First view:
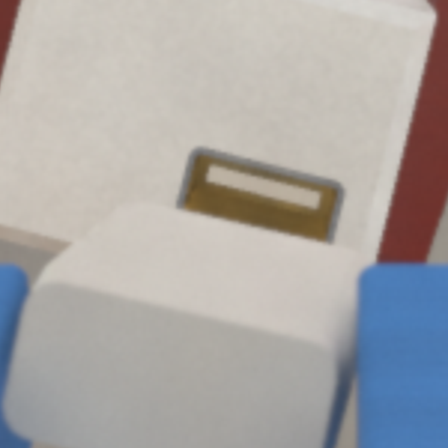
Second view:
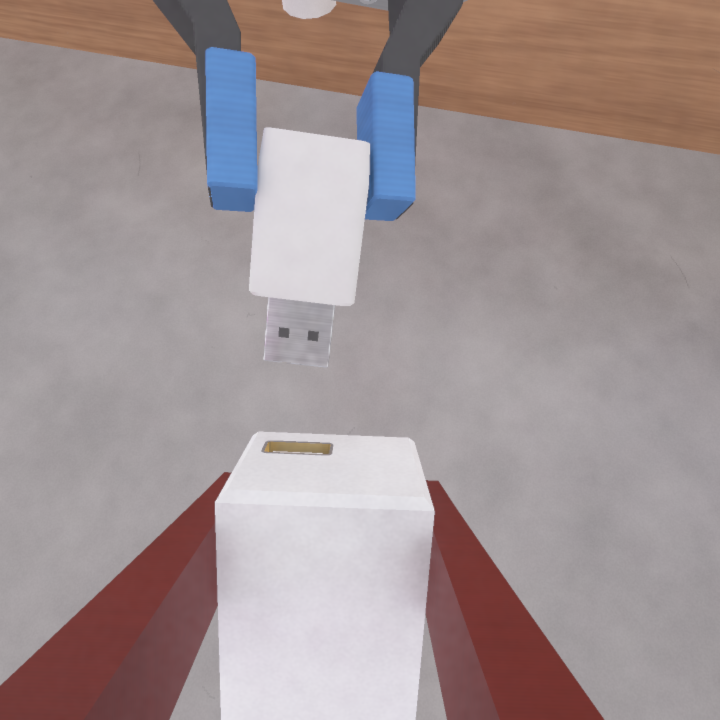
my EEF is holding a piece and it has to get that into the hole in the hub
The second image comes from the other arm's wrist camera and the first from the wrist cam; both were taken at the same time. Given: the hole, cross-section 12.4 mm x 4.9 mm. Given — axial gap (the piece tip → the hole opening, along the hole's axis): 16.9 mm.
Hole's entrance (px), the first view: (260, 199)
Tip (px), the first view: (255, 258)
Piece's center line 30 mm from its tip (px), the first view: (194, 351)
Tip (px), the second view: (296, 361)
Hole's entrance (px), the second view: (298, 447)
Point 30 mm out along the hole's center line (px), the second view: (300, 292)
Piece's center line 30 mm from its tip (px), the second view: (312, 195)
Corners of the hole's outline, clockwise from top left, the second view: (268, 441), (330, 444), (329, 454), (263, 451)
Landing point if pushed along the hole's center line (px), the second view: (295, 444)
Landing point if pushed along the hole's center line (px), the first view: (264, 216)
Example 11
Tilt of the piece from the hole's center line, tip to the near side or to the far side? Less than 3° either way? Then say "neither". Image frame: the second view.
neither
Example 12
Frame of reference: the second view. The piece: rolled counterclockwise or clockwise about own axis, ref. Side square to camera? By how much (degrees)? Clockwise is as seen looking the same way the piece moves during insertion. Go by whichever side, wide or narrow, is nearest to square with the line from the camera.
Clockwise, 4°
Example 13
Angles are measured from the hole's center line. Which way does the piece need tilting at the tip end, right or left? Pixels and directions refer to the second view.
Right
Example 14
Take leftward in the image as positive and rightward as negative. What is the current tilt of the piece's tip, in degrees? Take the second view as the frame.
4°
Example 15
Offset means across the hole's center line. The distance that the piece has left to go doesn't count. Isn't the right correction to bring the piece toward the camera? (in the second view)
Yes
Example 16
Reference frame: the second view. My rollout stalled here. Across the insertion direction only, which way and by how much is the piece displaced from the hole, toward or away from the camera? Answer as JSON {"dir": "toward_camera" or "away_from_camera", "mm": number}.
{"dir": "away_from_camera", "mm": 1.4}
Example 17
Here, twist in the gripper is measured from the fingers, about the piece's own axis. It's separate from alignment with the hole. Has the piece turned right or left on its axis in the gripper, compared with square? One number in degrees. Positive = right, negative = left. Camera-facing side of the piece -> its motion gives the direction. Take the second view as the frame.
-12
